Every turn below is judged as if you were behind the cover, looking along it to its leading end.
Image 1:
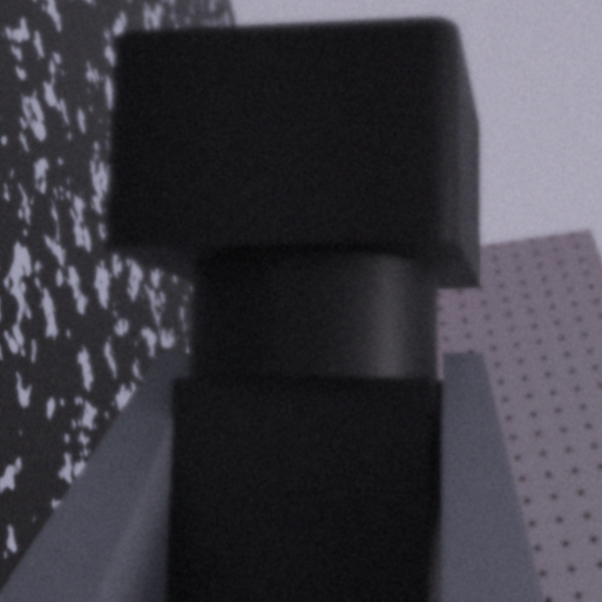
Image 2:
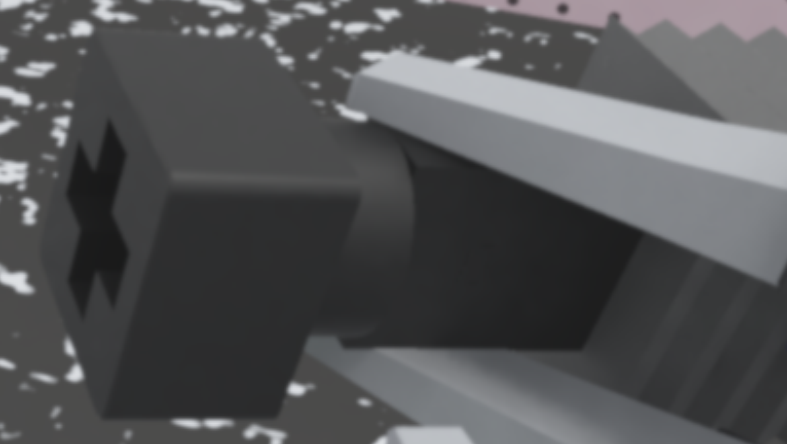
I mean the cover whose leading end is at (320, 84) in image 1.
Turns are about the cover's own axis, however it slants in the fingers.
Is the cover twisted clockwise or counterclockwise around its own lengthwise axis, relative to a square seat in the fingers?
Counterclockwise
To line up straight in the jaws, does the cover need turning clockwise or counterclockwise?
Clockwise
